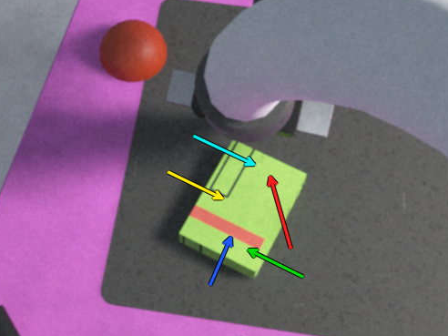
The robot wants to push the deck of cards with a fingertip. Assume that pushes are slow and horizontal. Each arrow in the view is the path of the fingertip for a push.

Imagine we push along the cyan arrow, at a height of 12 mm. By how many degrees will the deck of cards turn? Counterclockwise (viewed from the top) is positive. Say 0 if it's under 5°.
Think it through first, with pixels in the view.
The push goes from [194, 136] to [253, 164].
In the view, it goes mostly right.
The center of mass is at [243, 207].
The push's line passes above the center of mass.
Pushing right, above the center of mass, turns it clockwise.
Answer: -28
